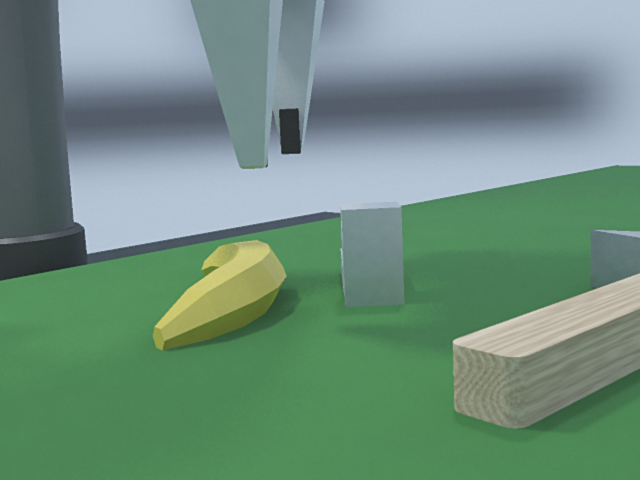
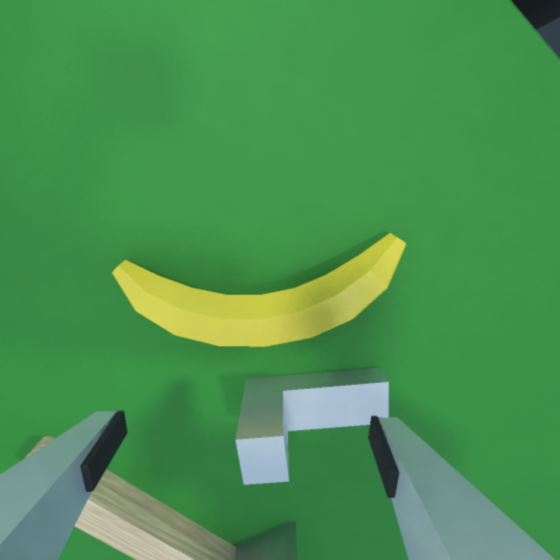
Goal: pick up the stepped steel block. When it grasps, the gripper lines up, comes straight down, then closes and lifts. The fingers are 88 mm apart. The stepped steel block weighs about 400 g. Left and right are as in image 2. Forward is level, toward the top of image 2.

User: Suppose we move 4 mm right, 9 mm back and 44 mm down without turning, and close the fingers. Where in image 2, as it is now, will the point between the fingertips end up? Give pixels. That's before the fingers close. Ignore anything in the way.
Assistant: (265, 373)

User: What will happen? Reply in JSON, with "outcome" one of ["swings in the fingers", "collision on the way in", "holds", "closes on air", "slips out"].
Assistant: {"outcome": "closes on air"}

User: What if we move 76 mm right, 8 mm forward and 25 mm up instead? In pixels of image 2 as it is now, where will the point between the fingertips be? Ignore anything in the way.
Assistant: (508, 468)

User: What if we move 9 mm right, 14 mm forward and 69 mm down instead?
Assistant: (275, 311)
